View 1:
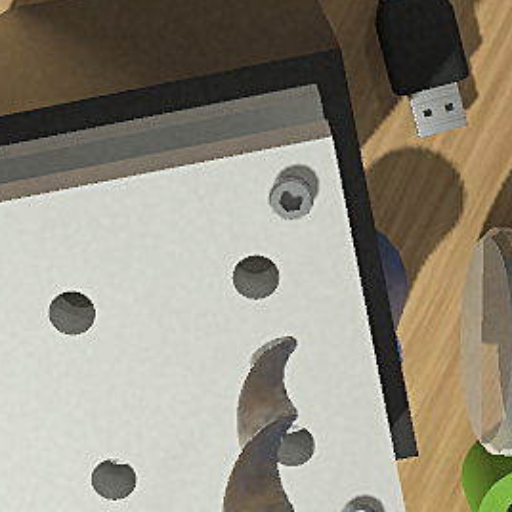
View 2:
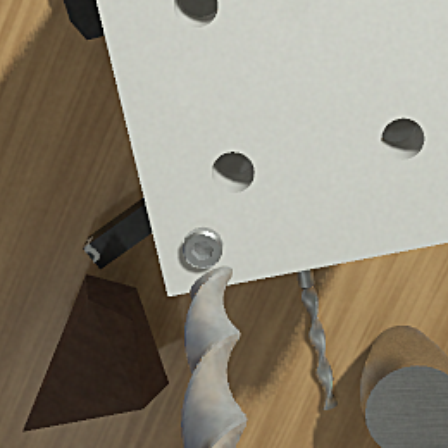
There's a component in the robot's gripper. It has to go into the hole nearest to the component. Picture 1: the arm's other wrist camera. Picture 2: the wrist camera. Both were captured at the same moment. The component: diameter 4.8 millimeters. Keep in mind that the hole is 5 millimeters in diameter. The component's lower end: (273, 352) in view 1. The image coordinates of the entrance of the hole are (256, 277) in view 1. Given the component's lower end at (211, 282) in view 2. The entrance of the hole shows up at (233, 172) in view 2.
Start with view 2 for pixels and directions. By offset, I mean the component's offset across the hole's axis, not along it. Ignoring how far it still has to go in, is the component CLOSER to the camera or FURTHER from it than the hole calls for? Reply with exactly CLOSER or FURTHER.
FURTHER
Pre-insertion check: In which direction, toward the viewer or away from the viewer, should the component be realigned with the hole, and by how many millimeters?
Toward the viewer, 3.0 mm
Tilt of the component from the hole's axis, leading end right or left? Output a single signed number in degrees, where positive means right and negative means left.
-4
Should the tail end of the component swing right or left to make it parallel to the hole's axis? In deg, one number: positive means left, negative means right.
4
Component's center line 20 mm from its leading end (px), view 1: (259, 496)
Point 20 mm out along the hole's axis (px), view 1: (258, 371)
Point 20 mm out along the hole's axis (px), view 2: (224, 244)
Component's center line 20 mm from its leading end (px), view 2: (214, 408)
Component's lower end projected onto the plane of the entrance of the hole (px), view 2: (223, 195)
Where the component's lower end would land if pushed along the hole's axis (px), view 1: (267, 252)
